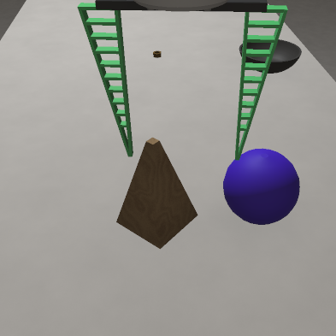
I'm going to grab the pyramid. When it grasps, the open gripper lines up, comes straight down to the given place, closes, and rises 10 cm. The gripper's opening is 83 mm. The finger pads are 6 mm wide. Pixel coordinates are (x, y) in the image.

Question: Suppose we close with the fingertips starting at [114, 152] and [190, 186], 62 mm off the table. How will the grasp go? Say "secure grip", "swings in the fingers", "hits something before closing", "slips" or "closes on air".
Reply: secure grip
